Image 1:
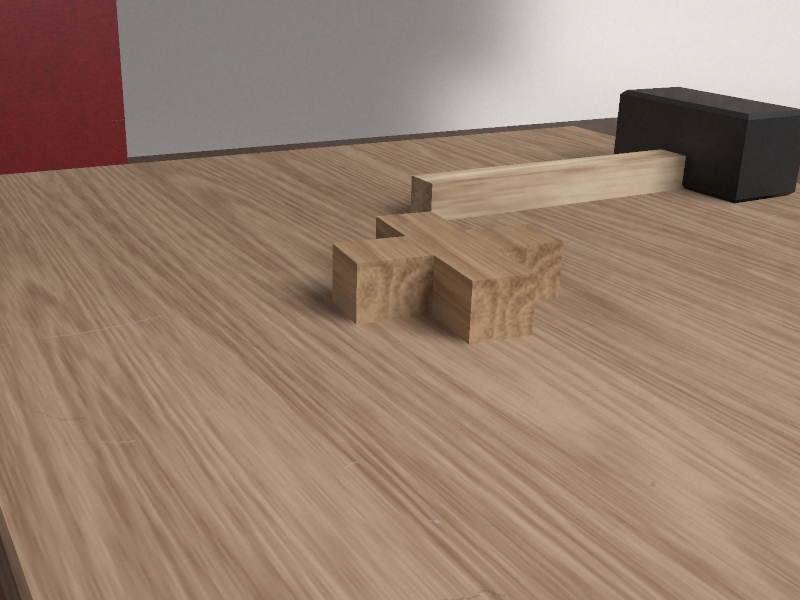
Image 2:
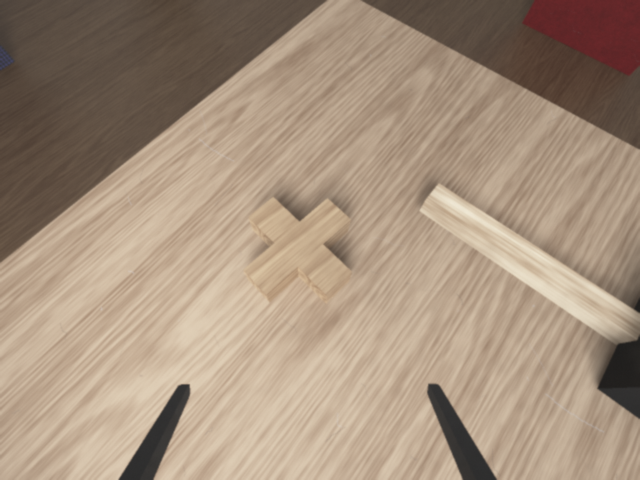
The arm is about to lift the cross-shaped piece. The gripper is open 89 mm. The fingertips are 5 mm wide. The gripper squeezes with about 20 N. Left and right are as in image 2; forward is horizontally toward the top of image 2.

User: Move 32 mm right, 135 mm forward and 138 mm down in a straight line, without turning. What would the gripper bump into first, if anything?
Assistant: The cross-shaped piece
